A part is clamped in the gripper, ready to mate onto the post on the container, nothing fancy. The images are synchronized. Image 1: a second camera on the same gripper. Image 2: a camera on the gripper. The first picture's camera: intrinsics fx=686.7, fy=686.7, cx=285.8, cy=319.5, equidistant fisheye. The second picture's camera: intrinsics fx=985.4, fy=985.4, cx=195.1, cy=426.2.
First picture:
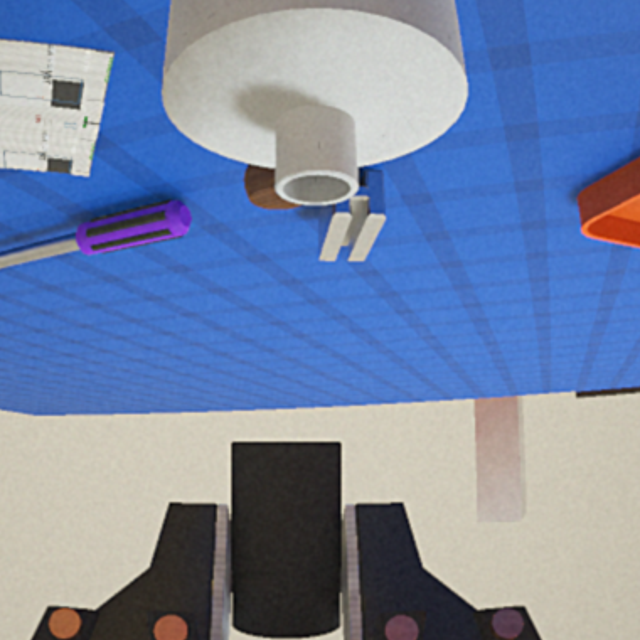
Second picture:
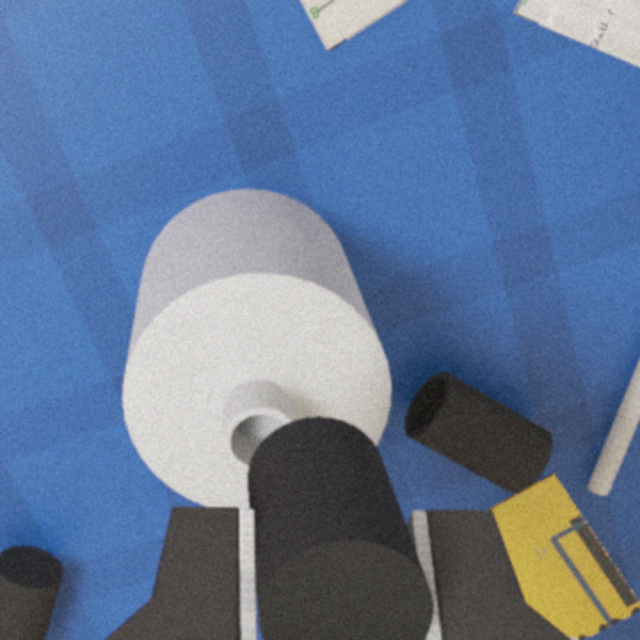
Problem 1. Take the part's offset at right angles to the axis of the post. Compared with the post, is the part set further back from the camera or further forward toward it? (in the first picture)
Further back
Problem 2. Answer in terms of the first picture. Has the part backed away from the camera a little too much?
Yes
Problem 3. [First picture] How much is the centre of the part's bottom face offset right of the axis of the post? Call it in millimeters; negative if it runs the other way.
-5
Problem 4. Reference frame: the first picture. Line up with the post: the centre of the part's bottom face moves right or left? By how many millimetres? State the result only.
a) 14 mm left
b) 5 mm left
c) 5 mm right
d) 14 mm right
c
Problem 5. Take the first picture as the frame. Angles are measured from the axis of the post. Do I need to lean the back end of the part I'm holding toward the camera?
Yes.
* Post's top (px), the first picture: (316, 189)
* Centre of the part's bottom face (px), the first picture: (286, 441)
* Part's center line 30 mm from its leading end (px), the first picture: (286, 621)
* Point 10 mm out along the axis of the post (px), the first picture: (317, 250)
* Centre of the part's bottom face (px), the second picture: (315, 478)
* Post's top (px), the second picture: (260, 441)
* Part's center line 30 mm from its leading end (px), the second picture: (345, 612)
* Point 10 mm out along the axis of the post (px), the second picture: (263, 471)
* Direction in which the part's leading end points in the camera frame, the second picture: [0.01, -0.41, 0.91]
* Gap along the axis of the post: 37 mm
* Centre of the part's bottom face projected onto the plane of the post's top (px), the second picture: (293, 361)
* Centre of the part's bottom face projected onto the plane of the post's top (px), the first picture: (286, 224)
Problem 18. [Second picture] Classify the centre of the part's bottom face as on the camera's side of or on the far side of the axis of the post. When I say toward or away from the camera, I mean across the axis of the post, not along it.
Camera's side
